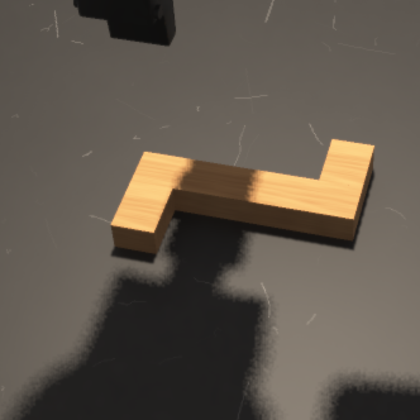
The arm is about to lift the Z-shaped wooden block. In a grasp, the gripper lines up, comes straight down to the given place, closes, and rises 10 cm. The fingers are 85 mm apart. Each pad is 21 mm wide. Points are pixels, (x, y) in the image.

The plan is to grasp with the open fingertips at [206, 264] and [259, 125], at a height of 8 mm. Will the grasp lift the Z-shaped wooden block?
Yes
